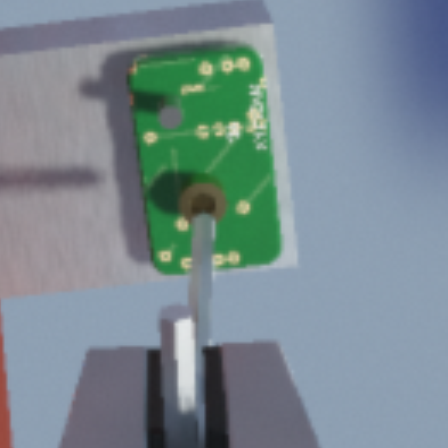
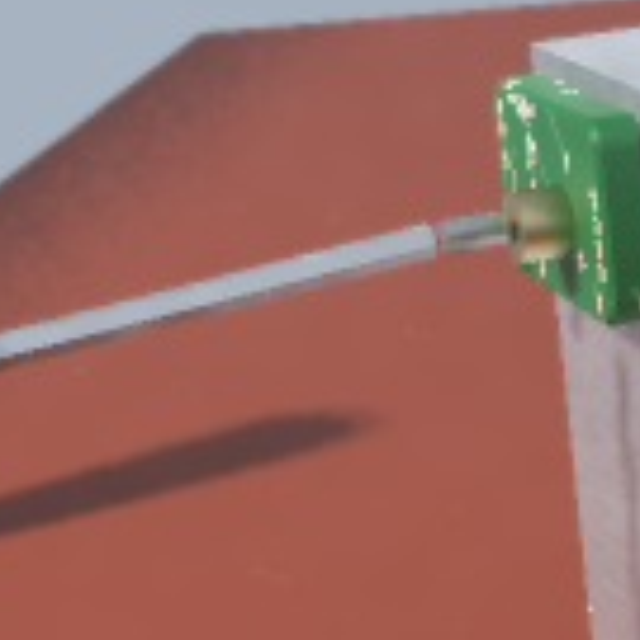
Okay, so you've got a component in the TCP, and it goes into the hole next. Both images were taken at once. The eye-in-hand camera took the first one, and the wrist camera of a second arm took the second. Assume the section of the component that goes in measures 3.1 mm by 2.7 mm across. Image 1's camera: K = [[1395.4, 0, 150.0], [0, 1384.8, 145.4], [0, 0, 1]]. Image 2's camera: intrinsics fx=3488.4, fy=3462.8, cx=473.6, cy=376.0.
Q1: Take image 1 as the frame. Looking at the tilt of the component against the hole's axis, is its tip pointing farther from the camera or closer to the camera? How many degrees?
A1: closer, 8 degrees
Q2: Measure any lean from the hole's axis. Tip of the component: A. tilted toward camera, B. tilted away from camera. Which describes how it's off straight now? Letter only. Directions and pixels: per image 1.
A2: A
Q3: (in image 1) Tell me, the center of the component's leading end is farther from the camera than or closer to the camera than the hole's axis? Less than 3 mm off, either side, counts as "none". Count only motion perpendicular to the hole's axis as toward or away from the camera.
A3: none
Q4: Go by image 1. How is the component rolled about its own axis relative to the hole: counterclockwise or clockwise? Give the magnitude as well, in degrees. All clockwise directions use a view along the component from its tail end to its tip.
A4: Can't tell exactly from this view: probably between 31 degrees clockwise and 6 degrees counterclockwise. I'd look again from closer, or from another side.
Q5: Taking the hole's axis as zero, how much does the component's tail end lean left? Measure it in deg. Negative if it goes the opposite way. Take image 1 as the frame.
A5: 3
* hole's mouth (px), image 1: (203, 205)
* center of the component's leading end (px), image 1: (204, 222)
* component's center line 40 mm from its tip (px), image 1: (194, 387)
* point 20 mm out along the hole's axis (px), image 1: (206, 252)
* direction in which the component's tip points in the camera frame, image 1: [0.06, -0.38, 0.92]
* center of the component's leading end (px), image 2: (432, 240)
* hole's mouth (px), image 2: (513, 227)
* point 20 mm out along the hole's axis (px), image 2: (294, 262)
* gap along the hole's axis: 8 mm
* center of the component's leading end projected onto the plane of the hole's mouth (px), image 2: (513, 226)
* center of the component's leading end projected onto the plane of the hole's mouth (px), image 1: (203, 205)
